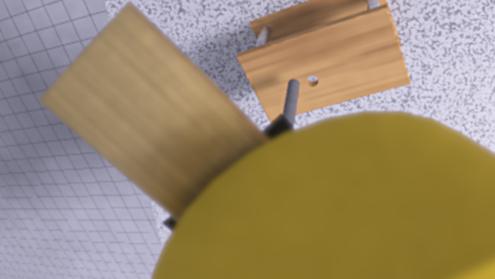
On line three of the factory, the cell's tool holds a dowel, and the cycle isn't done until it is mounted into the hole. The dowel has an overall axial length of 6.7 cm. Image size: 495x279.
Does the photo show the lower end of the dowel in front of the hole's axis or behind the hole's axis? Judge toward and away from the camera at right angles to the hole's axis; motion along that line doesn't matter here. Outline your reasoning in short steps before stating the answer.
Leading end at (294, 83), hole at (312, 81)
Gap along the axis ≈ 8.5 mm
Pushed straight in, it lands at (295, 71)
Its miss has a component of 6.9 px toward the viewer
Scale that way ≈ 2.33 px/mm
Offset = 6.9 / 2.33 = 3.0 mm
Answer: In front
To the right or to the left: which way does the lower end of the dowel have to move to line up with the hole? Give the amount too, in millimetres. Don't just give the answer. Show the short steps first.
Leading end at (294, 83), hole at (312, 81)
Gap along the axis ≈ 8.5 mm
Pushed straight in, it lands at (295, 71)
Its miss has a component of 17.4 px to the left
Scale that way ≈ 2.68 px/mm
Offset = 17.4 / 2.68 = 6.5 mm
Answer: Right, 6.5 mm
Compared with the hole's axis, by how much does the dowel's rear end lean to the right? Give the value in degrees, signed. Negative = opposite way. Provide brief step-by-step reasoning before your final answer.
Leading end at (294, 83)
20 mm back along its center line: (289, 115)
If it were straight, that would be at (288, 115)
The difference has a component of 0.4 px to the right
At about 3.1 px/mm, that's 0.4 / 3.1 = 0.1 mm
Its rear end leans asin(0.1 / 20) = 0° that way
Answer: 0
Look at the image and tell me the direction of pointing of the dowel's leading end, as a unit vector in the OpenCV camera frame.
[0.31, -0.62, 0.72]
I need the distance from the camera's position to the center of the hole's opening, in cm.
17.5 cm
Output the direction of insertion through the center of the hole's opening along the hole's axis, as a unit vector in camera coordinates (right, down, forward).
[0.32, -0.63, 0.71]
